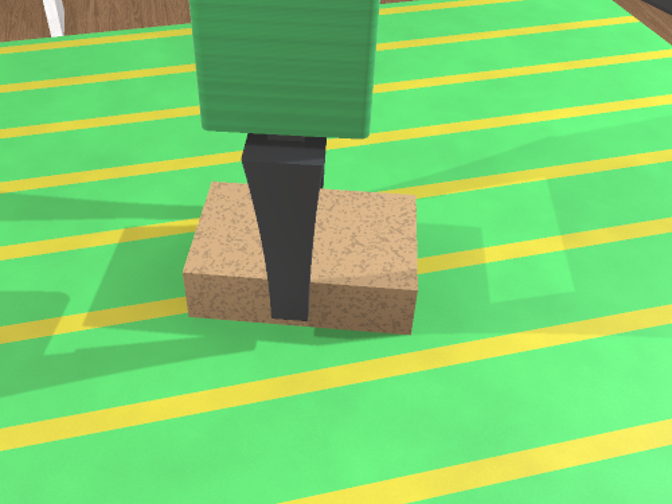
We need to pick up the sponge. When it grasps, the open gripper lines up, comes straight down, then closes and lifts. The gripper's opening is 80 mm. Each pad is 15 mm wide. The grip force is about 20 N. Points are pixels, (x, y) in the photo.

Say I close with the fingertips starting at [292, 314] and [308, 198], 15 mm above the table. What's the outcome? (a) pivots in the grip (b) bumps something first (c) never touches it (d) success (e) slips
d
